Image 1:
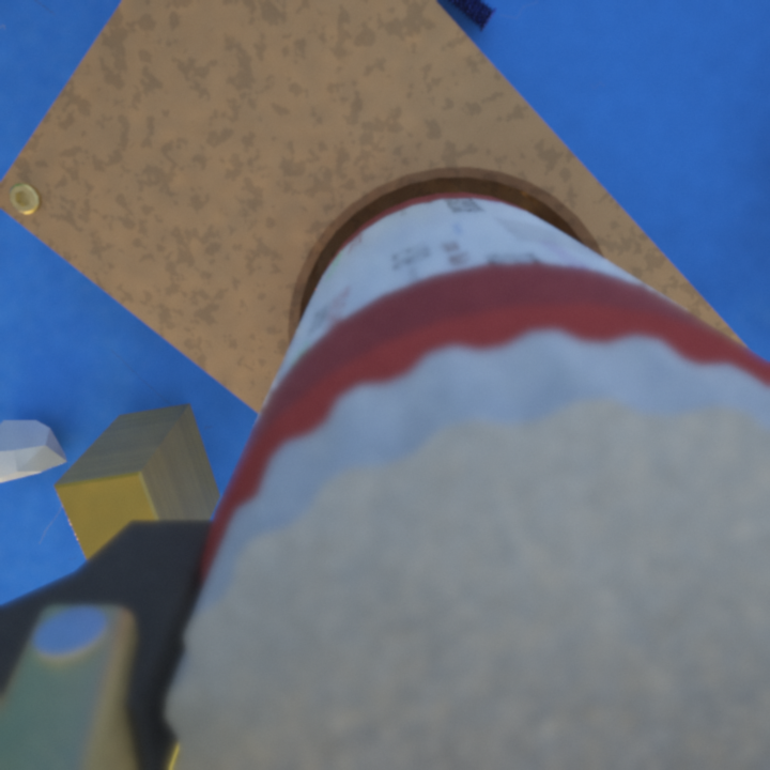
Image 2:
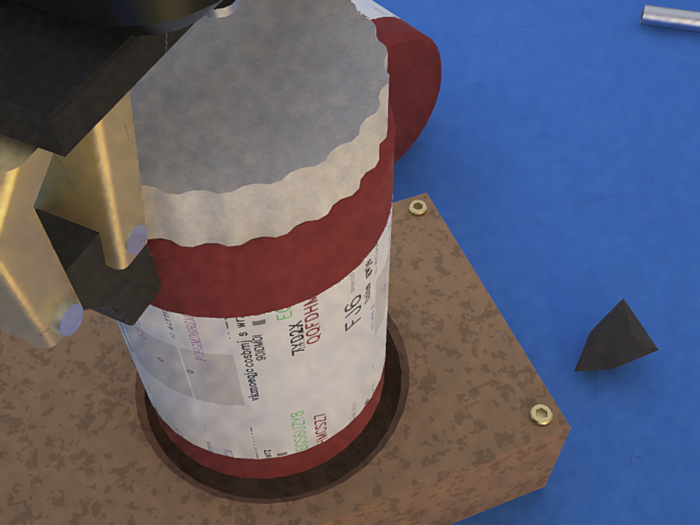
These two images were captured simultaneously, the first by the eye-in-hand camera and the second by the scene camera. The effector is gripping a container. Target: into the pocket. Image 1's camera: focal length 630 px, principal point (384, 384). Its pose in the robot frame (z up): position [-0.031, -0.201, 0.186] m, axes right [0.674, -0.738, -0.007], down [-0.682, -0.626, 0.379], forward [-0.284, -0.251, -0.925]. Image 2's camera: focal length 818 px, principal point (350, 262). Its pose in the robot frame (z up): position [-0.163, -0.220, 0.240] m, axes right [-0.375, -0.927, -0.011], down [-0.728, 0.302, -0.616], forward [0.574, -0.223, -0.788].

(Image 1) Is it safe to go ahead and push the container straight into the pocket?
Yes. It's lined up and straight, so push it straight in.
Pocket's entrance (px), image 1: (451, 339)
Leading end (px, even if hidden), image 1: (449, 336)
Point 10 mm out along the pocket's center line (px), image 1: (456, 355)
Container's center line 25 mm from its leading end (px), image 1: (461, 379)
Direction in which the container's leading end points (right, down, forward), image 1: [0.01, -0.38, 0.92]
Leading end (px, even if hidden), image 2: (268, 371)
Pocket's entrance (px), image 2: (272, 371)
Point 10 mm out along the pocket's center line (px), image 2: (269, 351)
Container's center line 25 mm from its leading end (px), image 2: (259, 317)
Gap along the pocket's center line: 0.2 mm
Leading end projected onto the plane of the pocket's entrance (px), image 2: (268, 372)
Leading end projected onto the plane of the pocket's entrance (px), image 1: (449, 336)
